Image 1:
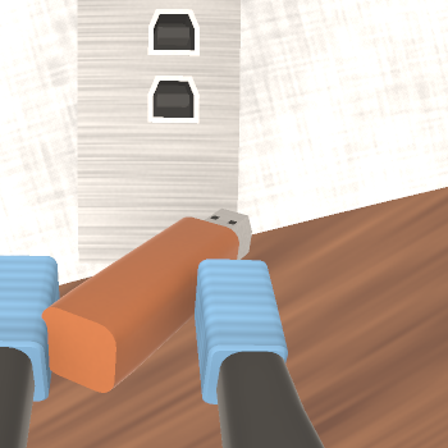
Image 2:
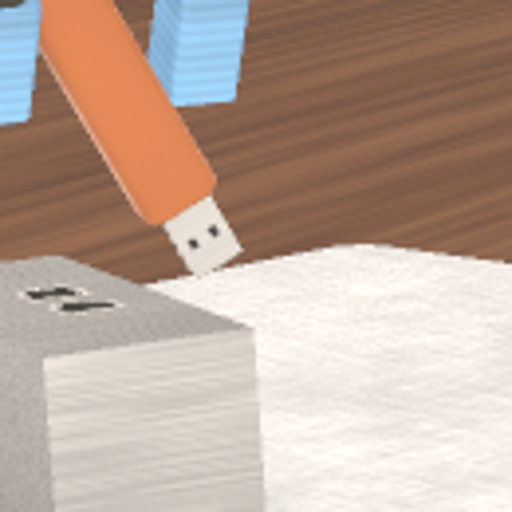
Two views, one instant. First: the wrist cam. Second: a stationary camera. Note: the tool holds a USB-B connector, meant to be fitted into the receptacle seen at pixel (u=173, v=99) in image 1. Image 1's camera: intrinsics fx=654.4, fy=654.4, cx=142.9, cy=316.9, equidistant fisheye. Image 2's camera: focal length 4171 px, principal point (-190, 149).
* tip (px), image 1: (233, 228)
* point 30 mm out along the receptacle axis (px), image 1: (181, 88)
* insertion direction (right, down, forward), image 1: [0.00, -0.27, 0.96]
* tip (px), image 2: (212, 257)
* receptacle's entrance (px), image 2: (83, 306)
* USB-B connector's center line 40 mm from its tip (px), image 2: (90, 49)
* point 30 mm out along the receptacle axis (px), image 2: (69, 113)
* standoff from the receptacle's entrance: 10 mm
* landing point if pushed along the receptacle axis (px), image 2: (216, 320)
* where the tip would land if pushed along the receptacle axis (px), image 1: (226, 222)
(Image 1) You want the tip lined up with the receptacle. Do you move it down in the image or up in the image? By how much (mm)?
up, 25 mm
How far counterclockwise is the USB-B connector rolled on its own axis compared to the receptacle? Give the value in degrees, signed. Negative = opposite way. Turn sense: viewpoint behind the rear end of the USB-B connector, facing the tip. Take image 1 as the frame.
-8
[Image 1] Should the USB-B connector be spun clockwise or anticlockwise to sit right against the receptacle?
anticlockwise
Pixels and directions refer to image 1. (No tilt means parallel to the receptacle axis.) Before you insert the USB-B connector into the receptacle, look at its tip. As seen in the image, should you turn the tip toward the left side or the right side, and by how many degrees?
The left side, 30 degrees
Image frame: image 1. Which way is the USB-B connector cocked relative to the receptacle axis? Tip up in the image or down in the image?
up
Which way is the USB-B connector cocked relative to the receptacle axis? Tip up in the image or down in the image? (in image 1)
up
